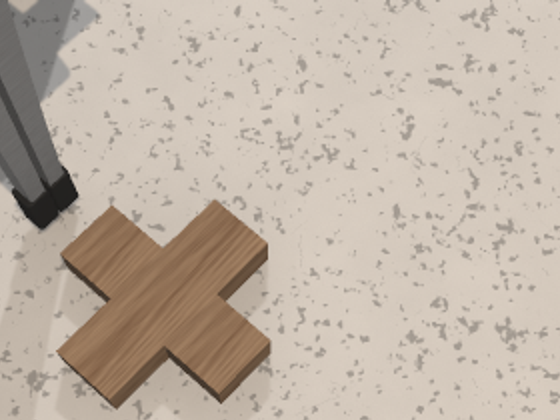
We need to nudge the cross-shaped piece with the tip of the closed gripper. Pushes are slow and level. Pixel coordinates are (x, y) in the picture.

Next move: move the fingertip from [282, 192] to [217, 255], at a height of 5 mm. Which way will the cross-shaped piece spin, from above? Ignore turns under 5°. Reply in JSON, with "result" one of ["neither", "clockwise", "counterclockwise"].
{"result": "neither"}
